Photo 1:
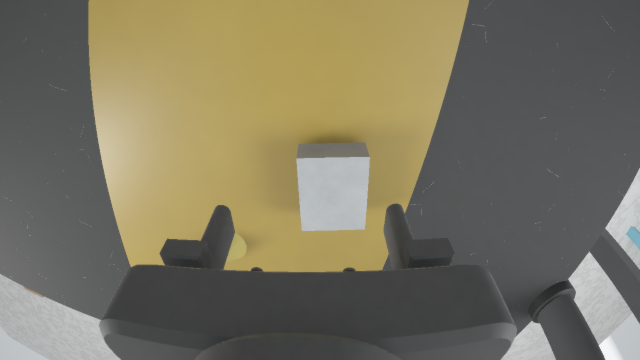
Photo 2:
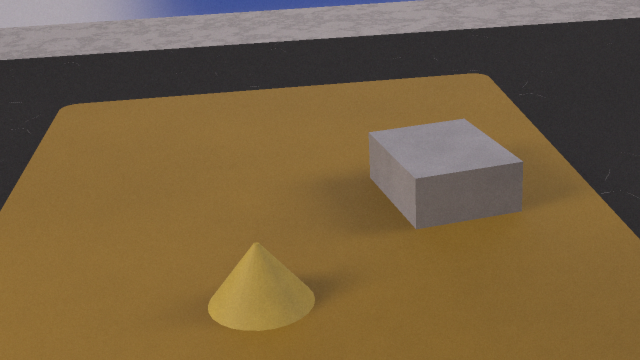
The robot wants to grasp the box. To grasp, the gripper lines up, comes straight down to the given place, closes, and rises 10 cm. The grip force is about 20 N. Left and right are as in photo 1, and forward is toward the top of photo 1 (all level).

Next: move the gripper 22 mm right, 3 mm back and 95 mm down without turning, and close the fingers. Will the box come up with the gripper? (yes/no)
yes

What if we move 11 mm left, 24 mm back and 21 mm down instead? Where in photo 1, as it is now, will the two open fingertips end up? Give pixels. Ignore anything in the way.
(229, 228) and (356, 228)

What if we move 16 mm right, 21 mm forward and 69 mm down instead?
(274, 133) and (391, 133)

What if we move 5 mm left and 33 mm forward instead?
(214, 166) and (381, 164)

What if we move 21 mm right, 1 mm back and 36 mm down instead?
(278, 186) and (405, 185)

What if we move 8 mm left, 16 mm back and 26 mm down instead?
(235, 214) and (362, 213)

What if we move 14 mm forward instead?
(229, 197) and (387, 196)

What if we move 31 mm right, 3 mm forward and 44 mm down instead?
(295, 173) and (418, 172)

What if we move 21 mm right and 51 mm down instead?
(281, 172) and (401, 171)
